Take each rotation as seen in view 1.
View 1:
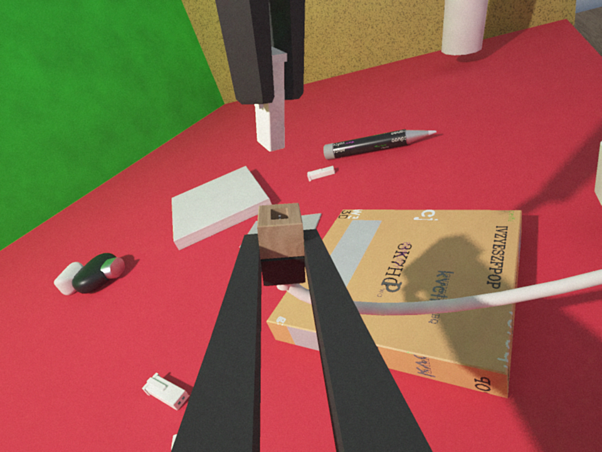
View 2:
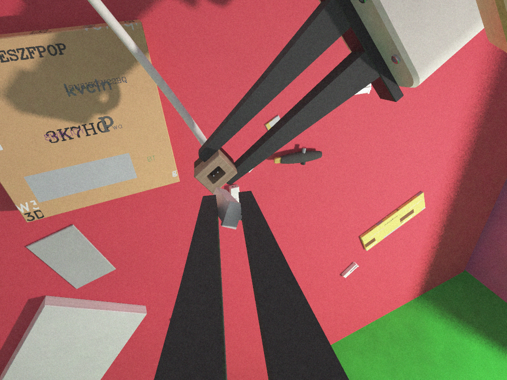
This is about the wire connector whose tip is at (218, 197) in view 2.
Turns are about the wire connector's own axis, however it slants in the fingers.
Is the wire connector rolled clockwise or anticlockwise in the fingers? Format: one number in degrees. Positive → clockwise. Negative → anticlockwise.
24.5
